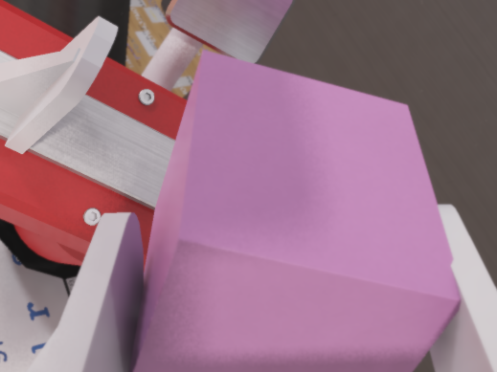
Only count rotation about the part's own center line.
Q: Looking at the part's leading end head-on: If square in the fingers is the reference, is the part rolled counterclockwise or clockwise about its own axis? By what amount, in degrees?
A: 19° counterclockwise
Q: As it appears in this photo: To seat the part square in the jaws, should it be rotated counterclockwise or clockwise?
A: counterclockwise
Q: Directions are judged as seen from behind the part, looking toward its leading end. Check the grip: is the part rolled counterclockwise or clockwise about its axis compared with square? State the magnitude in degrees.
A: 19° clockwise
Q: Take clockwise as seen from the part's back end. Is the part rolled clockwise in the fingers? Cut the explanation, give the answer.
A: yes
